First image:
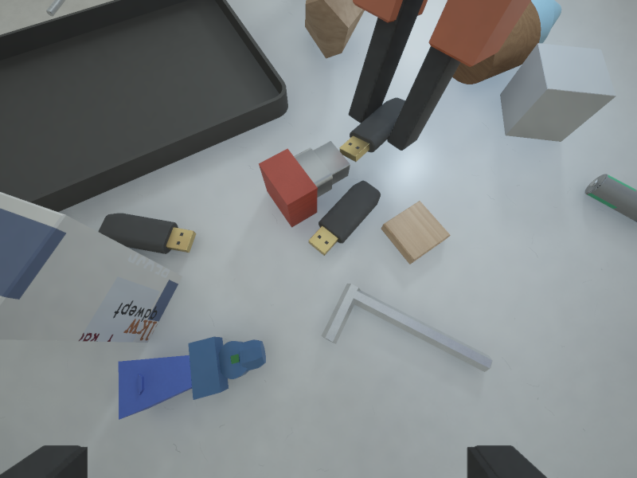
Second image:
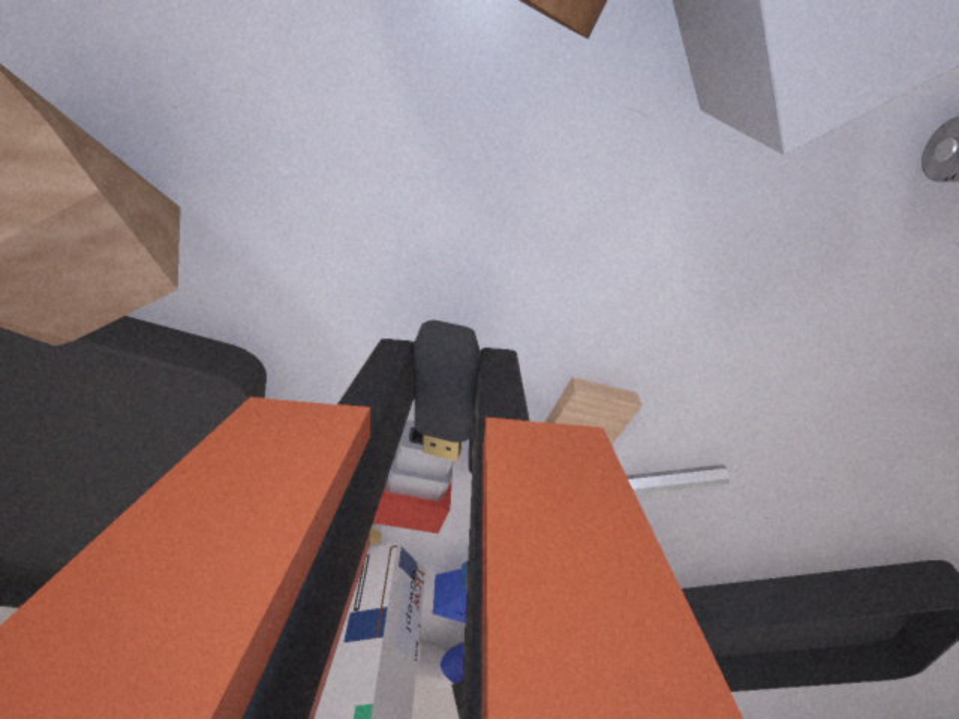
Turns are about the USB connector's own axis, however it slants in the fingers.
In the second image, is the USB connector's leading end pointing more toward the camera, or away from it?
away
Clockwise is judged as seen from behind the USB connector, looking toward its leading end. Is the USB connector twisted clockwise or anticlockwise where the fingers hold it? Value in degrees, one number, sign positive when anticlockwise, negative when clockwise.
-12
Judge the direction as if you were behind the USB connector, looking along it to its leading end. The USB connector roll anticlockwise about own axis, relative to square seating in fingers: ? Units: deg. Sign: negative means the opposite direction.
-12
